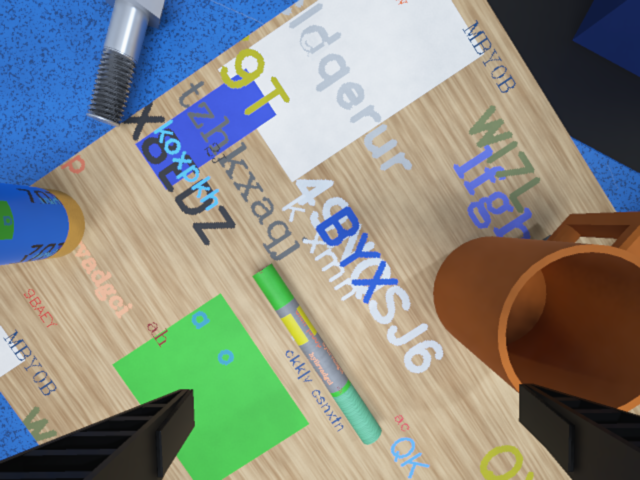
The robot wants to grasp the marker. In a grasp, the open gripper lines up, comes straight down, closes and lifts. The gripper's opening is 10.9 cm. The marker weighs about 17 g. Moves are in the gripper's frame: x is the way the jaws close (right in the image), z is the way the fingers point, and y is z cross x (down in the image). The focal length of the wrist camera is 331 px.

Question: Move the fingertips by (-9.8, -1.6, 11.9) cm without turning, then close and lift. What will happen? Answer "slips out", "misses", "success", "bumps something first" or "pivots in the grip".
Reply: bumps something first

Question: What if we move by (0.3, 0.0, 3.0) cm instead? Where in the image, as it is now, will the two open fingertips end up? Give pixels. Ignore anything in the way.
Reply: (227, 367) and (482, 363)

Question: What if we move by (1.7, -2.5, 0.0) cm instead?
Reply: (241, 332) and (569, 327)

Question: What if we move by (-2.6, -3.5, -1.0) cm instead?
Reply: (90, 316) and (452, 310)

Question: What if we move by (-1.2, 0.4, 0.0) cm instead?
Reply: (159, 418) and (482, 413)
